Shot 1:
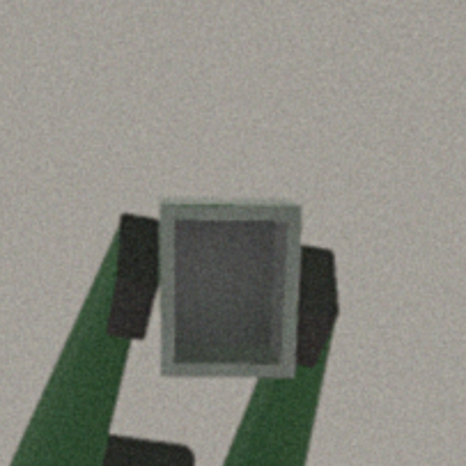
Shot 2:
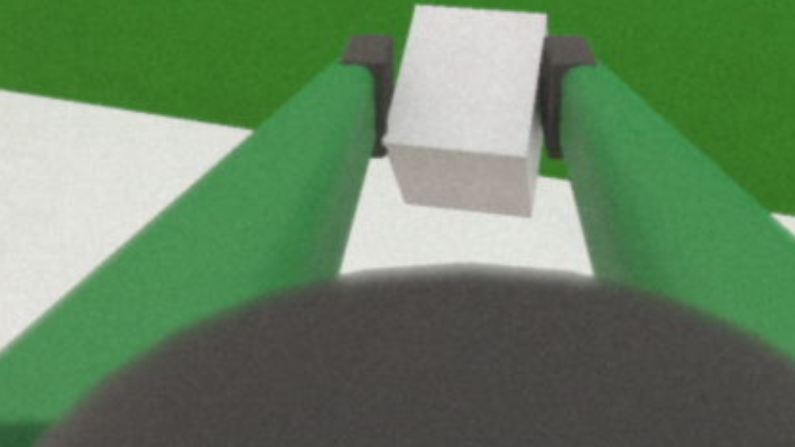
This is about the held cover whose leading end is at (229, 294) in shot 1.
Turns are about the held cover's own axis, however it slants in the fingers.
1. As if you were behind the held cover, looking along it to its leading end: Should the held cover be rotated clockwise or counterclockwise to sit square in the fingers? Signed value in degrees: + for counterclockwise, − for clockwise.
9
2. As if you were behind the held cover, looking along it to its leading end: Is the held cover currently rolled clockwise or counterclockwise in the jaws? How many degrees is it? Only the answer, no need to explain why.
9° clockwise
